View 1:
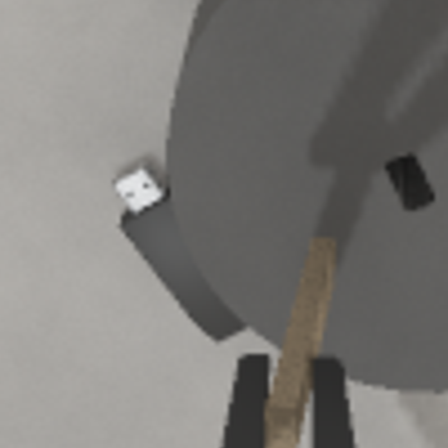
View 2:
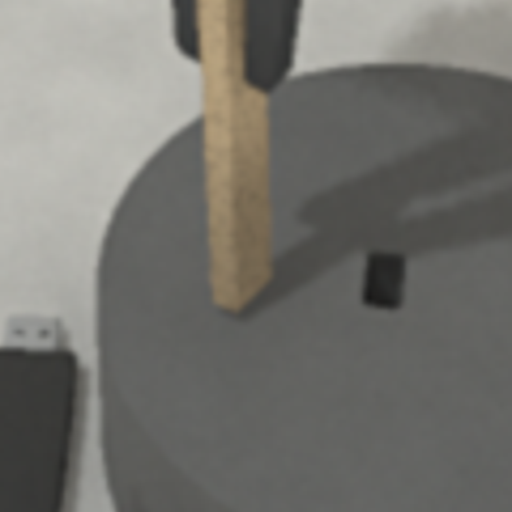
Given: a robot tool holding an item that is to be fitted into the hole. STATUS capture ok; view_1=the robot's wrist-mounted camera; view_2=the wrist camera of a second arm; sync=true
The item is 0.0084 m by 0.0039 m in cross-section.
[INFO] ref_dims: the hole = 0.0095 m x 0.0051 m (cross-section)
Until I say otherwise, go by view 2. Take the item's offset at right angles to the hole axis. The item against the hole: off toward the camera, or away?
toward the camera

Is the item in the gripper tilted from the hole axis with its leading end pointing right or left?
Right

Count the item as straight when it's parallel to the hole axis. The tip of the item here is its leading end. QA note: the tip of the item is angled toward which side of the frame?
Right

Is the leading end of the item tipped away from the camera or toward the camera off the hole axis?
Toward

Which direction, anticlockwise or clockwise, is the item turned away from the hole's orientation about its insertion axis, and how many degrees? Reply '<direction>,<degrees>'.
clockwise,25

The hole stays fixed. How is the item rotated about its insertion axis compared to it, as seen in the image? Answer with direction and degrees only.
clockwise 25 degrees

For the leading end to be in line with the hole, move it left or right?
Right

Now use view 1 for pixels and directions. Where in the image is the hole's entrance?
(410, 183)

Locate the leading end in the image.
(322, 261)

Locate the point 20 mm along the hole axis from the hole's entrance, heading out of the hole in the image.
(420, 250)

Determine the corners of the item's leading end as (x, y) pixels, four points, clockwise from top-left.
(311, 237), (336, 239), (334, 286), (309, 283)

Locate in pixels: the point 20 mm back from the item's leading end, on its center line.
(307, 323)

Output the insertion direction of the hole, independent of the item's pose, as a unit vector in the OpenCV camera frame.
[0.08, -0.45, 0.89]

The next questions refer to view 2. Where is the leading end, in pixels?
(242, 287)

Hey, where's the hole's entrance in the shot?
(384, 278)

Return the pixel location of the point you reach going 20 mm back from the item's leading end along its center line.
(237, 161)

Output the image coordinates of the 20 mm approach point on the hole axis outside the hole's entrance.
(397, 169)

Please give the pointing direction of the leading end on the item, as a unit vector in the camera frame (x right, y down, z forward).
[0.03, 0.85, 0.52]

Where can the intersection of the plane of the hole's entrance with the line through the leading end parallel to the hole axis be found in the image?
(242, 298)

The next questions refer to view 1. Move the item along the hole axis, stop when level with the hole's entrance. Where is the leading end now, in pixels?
(322, 254)
